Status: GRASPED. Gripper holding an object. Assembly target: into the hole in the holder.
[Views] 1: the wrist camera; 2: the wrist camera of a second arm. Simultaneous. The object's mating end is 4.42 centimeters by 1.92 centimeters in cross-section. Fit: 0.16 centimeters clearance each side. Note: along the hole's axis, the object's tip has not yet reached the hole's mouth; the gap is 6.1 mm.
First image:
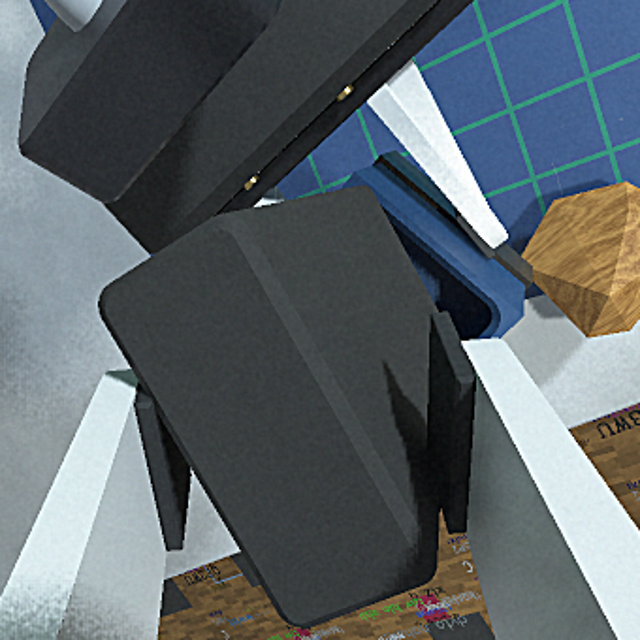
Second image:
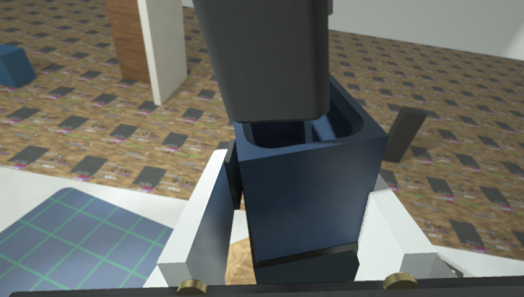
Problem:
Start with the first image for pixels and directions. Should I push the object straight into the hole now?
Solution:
No. Swing the object's tail end 4.2° to the left and 3.6° toward the bottom of the picture, pivoting on its leading end. Turn it 20.2° anticlockwise, as seen from its tail end. Move the object 5 mm to the right and 3 mm toward the bottom of the picture. Then slide it straight in.
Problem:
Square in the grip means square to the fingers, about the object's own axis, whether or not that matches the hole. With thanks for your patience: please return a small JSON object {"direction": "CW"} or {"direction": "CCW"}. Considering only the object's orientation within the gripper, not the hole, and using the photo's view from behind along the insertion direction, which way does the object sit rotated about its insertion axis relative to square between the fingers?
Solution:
{"direction": "CCW"}
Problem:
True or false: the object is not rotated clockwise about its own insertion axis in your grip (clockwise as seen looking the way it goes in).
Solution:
True
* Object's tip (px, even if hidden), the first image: x=376, y=278
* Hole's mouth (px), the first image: x=397, y=288
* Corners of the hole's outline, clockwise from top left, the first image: x=356, y=194, x=499, y=317, x=437, y=378, x=301, y=261
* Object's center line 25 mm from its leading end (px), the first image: x=365, y=293
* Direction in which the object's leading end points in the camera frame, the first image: [0.28, -0.28, 0.92]
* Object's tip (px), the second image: x=288, y=74
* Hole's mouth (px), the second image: x=283, y=87
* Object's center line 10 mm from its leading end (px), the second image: x=283, y=31
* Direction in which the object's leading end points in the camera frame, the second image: [0.17, 0.76, 0.62]
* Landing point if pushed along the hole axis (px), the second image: x=289, y=96
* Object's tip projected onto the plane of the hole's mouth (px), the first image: x=380, y=274
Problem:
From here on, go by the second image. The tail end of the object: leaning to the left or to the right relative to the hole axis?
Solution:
Left
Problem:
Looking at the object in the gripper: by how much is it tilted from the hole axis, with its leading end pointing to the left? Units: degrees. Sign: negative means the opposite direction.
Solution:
-5.5
